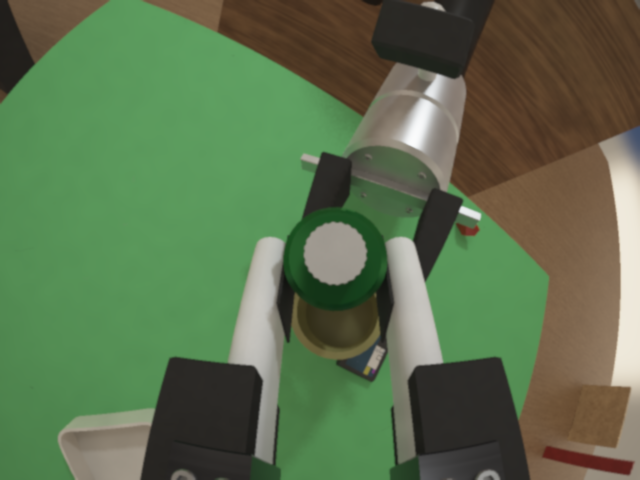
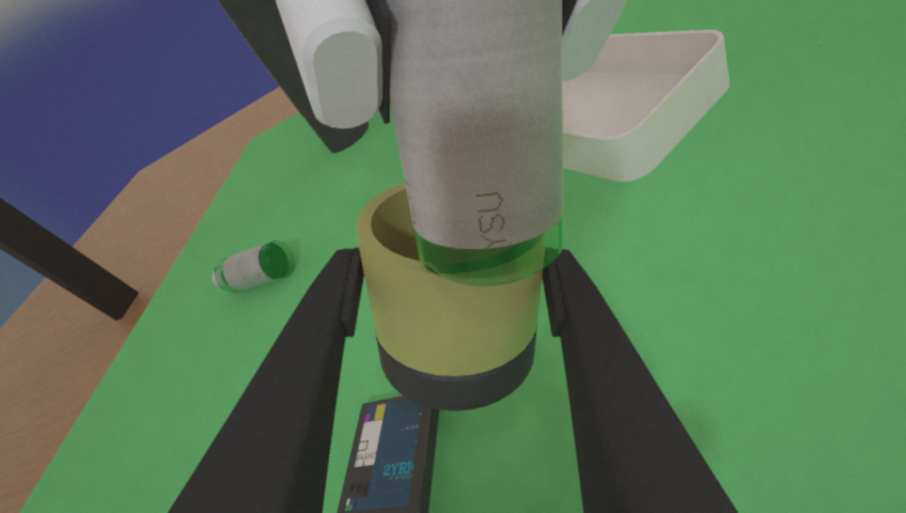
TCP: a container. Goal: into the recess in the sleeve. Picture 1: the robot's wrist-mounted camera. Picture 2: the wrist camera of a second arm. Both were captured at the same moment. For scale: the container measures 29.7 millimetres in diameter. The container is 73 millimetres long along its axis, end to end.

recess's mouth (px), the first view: (337, 311)
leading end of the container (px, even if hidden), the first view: (335, 269)
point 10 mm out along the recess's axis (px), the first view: (336, 310)
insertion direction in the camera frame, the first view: [0.05, 0.26, 0.96]
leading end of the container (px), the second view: (490, 251)
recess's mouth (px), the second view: (451, 215)
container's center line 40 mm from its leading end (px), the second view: (470, 44)
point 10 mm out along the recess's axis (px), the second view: (449, 178)
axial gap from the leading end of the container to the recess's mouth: 1.8 mm
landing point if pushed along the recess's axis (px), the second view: (490, 258)
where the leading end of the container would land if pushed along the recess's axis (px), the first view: (335, 270)
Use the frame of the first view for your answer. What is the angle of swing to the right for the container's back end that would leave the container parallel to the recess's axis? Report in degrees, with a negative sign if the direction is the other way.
-3
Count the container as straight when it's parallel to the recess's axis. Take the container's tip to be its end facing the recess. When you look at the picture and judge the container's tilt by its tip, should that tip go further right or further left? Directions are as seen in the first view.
The tip should go further right.
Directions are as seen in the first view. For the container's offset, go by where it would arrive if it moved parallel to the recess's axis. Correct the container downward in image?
Yes
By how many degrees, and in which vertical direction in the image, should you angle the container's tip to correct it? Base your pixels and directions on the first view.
7° down
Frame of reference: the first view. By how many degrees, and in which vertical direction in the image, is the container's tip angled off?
7° up
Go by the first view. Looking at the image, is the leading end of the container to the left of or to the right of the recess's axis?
left
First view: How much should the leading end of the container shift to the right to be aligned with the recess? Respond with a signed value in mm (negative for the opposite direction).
+0.9
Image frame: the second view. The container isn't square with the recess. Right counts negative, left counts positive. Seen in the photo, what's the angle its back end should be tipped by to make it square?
-5°
